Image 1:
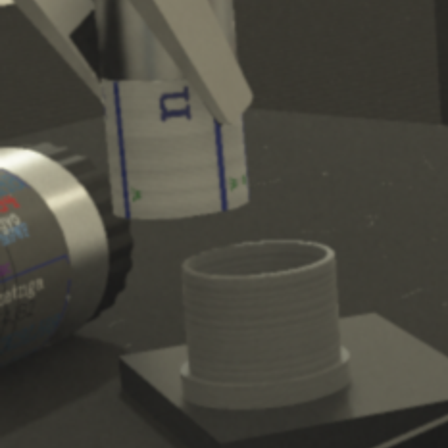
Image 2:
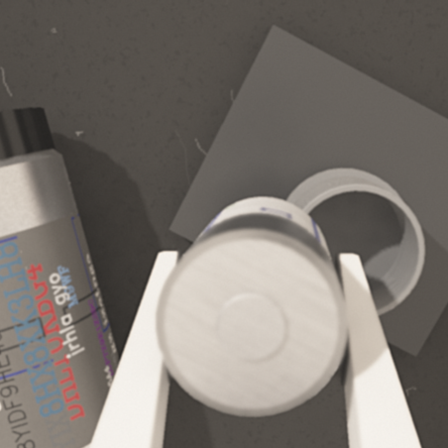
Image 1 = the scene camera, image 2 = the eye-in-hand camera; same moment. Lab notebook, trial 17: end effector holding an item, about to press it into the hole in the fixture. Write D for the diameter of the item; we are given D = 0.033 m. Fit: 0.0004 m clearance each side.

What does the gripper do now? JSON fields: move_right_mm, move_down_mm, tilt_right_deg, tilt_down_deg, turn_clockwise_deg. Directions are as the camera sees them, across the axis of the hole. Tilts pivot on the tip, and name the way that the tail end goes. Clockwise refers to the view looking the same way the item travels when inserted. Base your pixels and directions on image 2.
{"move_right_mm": 24.9, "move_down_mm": -0.3, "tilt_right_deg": 2, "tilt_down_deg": 1, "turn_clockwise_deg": 0}

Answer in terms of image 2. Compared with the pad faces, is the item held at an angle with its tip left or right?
Right
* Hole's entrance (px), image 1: (258, 258)
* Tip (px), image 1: (182, 207)
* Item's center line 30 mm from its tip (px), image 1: (171, 89)
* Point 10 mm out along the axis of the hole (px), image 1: (255, 219)
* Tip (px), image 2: (263, 261)
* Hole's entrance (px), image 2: (356, 253)
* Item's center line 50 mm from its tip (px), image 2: (253, 310)
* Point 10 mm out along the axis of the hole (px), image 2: (361, 260)
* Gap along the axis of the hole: 10.8 mm
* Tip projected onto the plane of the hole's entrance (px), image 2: (262, 254)
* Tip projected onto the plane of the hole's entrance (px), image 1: (185, 248)

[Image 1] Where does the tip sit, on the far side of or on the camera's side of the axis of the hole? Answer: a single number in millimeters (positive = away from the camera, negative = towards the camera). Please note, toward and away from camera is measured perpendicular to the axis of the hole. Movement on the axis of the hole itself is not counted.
17.9

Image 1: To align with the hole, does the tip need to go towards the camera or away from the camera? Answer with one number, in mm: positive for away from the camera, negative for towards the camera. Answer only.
-17.9
